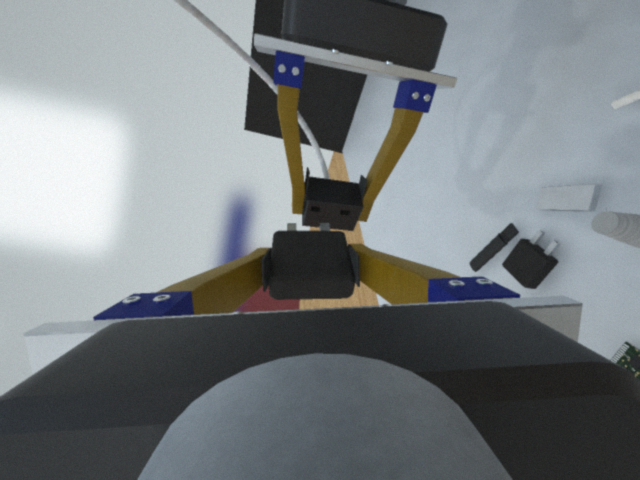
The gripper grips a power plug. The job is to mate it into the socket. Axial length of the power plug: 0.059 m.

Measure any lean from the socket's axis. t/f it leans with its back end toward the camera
true
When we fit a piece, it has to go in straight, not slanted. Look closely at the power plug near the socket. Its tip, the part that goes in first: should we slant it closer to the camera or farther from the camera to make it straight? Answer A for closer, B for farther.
A
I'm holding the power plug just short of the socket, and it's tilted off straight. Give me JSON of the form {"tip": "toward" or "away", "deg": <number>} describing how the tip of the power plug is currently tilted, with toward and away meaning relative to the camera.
{"tip": "away", "deg": 11}
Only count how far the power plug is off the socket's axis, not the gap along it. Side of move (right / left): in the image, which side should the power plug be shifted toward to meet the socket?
Right
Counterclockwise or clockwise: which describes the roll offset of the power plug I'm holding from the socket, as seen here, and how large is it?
Counterclockwise, 7°.
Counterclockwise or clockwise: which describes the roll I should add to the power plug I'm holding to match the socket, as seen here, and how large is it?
Clockwise, 7°.
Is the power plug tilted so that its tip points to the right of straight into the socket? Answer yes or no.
no
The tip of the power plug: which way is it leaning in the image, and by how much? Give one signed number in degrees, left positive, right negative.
2°
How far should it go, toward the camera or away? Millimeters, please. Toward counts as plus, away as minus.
-4.0 mm
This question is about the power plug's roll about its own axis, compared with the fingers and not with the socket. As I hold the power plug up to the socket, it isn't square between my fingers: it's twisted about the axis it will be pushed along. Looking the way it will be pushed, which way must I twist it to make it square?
Counterclockwise
